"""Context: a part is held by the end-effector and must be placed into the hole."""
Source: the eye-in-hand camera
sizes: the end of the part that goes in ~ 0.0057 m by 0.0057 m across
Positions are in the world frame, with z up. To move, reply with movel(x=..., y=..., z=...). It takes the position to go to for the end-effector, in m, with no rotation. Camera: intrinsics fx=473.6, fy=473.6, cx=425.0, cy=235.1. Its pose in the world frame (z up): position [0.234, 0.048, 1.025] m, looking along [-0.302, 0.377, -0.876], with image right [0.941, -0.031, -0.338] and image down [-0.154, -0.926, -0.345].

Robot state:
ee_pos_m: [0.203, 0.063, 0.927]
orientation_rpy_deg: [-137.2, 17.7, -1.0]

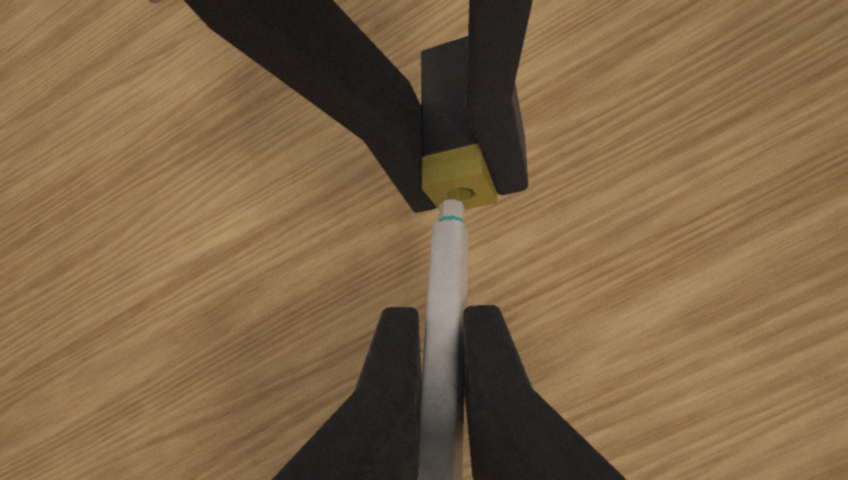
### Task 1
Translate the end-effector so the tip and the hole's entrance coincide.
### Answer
movel(x=0.206, y=0.064, z=0.930)

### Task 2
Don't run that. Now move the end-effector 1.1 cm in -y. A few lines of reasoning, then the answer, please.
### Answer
Now at [0.203, 0.063, 0.927]
Move by [0.000, -0.011, 0.000]
x: 0.203 + 0.000 = 0.203
y: 0.063 - 0.011 = 0.052
z: 0.927 + 0.000 = 0.927
=> movel(x=0.203, y=0.052, z=0.927)
